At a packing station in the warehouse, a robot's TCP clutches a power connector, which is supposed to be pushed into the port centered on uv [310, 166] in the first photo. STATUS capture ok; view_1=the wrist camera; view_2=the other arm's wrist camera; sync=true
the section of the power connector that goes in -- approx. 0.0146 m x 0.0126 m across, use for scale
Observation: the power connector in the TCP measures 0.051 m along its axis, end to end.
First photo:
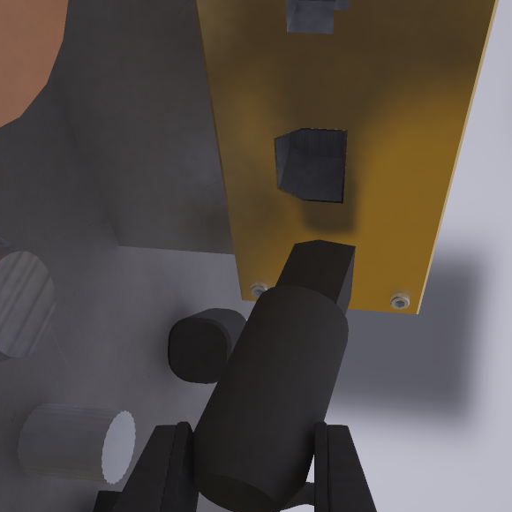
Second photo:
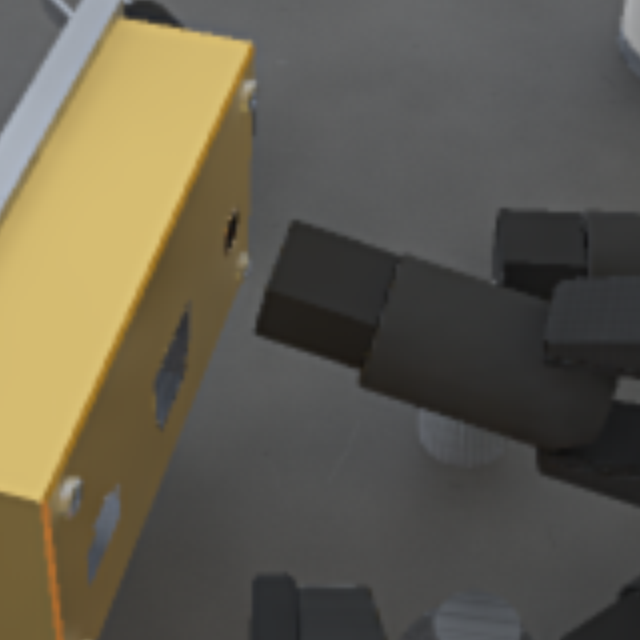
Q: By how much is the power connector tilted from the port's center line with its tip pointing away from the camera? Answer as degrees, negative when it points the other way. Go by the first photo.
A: -1

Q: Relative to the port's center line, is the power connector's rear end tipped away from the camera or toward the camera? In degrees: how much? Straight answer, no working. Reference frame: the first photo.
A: away, 1°

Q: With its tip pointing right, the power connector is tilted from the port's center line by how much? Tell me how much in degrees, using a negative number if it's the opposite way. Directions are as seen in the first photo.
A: 9

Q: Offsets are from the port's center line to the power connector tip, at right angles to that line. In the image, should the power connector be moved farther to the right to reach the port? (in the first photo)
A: No

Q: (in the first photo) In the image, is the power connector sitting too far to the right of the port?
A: Yes

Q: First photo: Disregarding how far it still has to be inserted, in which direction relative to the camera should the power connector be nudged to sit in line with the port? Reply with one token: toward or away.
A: toward
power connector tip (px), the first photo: (324, 267)
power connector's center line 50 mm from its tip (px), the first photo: (239, 488)
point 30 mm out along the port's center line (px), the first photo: (289, 272)
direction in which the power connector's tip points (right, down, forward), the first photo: [0.27, -0.75, 0.60]
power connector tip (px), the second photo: (270, 281)
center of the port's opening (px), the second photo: (172, 372)
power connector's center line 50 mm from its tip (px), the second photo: (597, 393)
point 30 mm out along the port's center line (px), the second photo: (380, 419)
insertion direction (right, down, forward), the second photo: [-0.96, -0.21, 0.18]
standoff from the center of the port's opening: 9.4 mm
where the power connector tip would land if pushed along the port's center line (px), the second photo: (208, 267)
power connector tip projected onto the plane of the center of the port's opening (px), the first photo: (328, 238)

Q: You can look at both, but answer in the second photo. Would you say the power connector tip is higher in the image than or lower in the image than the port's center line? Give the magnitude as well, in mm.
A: higher, 15.6 mm

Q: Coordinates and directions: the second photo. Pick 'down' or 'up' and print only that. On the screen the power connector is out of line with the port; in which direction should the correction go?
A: down
